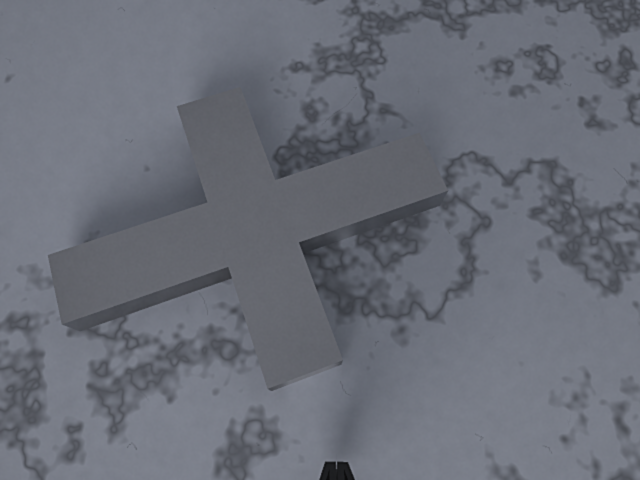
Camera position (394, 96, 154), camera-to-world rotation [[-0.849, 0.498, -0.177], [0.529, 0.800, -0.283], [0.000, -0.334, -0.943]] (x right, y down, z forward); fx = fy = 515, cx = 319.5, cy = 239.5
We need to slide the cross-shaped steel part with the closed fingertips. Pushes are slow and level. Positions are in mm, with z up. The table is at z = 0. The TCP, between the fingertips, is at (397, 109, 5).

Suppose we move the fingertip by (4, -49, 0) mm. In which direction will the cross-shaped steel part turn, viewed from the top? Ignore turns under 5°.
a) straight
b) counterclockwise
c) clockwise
c

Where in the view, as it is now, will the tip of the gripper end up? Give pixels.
(233, 321)
